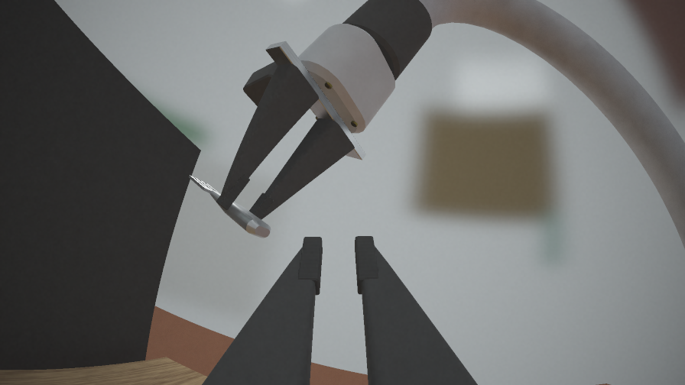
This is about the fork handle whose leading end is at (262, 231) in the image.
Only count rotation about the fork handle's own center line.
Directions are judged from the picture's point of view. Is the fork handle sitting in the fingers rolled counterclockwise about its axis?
Yes

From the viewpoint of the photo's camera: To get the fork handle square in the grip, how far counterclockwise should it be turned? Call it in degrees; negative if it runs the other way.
-12

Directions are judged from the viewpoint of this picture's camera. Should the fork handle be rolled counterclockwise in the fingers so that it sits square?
No

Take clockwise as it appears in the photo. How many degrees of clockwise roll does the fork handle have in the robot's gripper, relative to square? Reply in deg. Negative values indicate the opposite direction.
-12
